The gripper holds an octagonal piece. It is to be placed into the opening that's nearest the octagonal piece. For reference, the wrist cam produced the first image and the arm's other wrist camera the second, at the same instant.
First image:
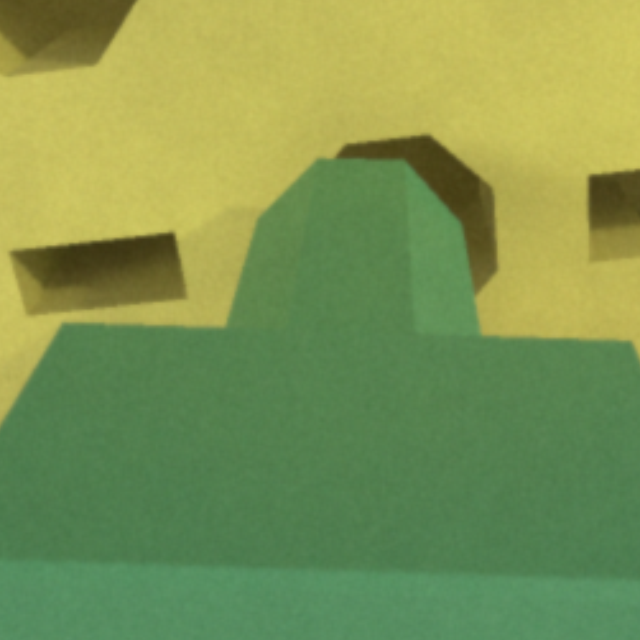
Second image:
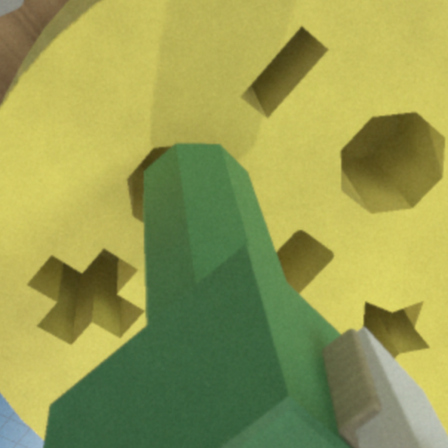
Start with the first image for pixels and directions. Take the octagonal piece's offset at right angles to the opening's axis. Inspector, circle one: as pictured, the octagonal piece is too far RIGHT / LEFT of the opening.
Left
